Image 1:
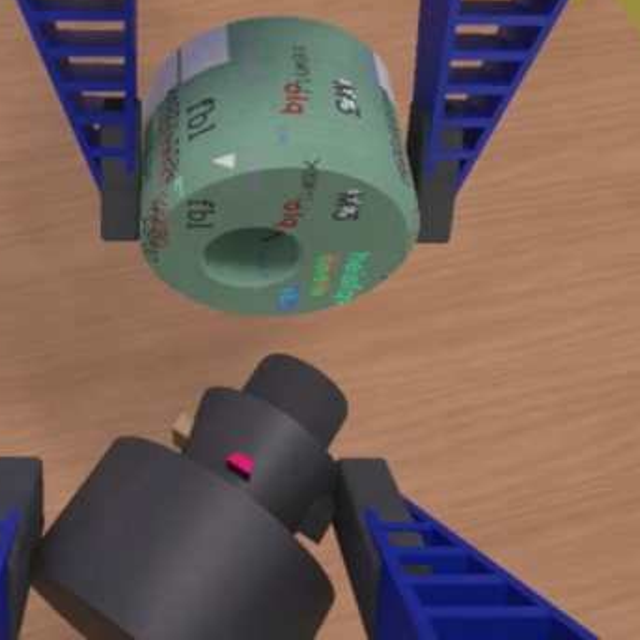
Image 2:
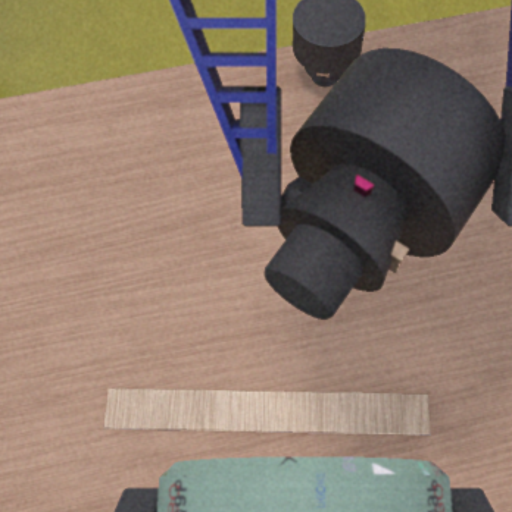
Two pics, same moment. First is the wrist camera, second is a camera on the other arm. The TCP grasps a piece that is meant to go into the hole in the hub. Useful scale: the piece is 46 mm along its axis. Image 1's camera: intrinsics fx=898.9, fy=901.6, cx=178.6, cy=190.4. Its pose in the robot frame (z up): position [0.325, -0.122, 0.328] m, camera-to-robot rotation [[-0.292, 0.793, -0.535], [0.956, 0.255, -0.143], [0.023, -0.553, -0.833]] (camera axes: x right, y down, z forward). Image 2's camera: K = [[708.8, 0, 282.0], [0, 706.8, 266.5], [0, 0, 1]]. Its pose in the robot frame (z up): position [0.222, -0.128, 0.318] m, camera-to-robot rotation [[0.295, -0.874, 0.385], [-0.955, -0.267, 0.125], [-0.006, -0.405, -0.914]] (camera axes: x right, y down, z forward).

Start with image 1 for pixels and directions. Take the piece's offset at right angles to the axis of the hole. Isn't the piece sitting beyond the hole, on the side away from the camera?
No
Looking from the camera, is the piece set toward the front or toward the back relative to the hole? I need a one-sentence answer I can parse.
It is set toward the front.
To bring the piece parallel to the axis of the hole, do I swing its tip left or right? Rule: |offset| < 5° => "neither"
Left
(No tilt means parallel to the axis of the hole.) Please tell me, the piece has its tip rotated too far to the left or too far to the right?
Too far to the right.
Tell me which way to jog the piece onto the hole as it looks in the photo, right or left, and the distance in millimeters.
Left, 7.0 millimeters
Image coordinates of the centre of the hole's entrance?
(252, 258)
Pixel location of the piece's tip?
(305, 385)
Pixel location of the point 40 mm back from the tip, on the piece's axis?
(157, 618)
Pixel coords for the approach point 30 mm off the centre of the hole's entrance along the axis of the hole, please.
(262, 411)
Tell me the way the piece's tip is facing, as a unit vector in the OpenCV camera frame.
[0.56, -0.67, 0.49]
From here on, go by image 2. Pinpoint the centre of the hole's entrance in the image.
(328, 465)
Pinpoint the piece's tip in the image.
(296, 295)
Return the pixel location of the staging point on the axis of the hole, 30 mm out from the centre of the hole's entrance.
(325, 306)
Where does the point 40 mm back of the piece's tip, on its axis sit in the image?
(408, 141)
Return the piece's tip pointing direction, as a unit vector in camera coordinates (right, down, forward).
[-0.57, 0.77, -0.31]
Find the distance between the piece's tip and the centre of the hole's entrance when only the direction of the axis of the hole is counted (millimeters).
29.8 mm
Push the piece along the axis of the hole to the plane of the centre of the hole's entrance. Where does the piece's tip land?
(297, 462)
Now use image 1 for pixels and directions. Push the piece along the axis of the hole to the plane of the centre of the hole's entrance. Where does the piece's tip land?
(289, 230)
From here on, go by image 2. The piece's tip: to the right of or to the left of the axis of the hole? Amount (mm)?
Left, 5.5 mm
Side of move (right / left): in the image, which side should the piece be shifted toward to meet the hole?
Right
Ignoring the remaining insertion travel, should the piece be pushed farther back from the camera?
Yes.
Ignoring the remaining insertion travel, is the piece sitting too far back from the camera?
No.
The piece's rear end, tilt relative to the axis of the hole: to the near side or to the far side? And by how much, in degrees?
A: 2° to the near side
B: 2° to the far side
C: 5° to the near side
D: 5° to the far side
D
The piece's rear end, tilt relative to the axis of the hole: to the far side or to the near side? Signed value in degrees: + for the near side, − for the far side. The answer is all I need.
-5
